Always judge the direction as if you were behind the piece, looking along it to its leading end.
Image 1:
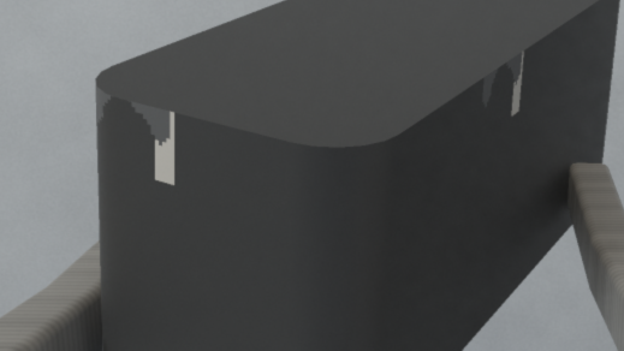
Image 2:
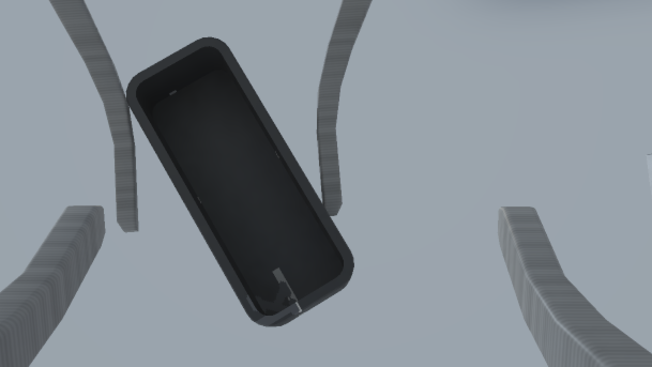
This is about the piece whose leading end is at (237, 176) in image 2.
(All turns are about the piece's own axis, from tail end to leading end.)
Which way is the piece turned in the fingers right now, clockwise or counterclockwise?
Clockwise
